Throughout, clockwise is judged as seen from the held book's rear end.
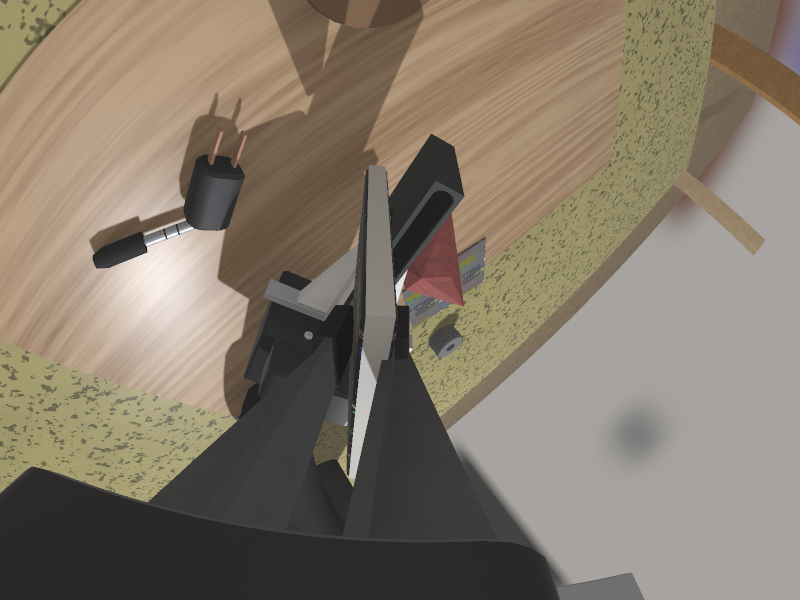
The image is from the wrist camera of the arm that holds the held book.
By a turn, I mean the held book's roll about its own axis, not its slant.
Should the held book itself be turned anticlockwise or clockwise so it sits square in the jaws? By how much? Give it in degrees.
anticlockwise, 9°
